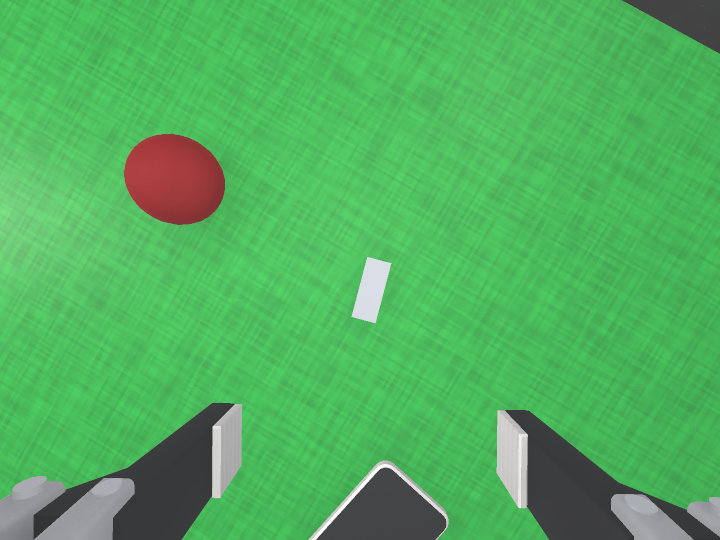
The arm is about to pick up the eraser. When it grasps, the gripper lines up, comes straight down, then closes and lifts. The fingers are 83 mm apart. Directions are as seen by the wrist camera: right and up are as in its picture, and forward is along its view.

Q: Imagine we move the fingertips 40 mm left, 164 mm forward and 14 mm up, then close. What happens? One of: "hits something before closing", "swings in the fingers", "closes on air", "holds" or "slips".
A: hits something before closing
